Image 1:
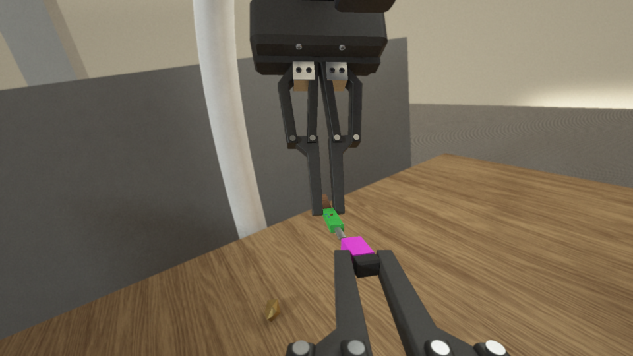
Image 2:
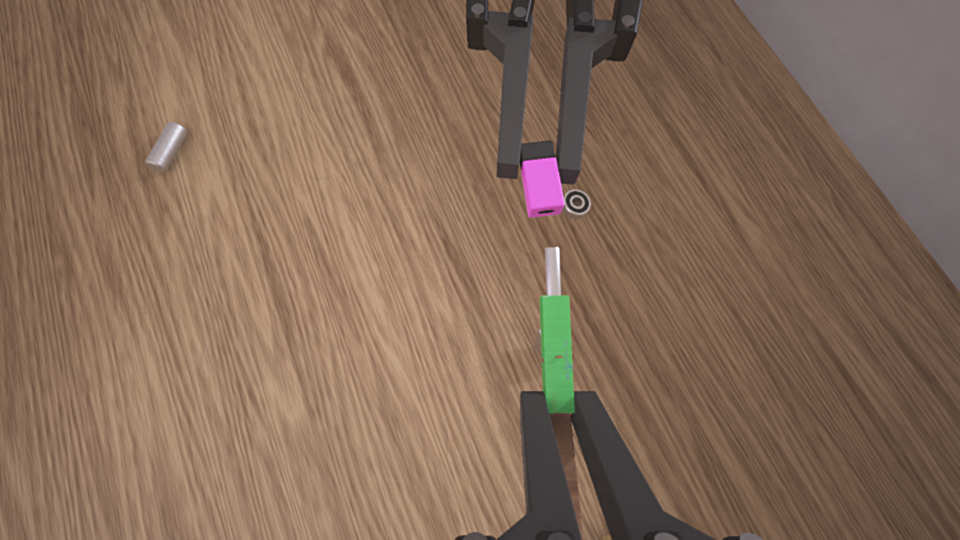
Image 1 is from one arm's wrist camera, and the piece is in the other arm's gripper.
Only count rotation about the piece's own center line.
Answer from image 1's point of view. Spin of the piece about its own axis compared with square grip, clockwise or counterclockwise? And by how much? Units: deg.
counterclockwise, 4°

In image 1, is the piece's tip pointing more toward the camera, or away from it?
toward

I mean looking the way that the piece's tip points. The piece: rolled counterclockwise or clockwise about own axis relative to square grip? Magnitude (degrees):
clockwise, 4°
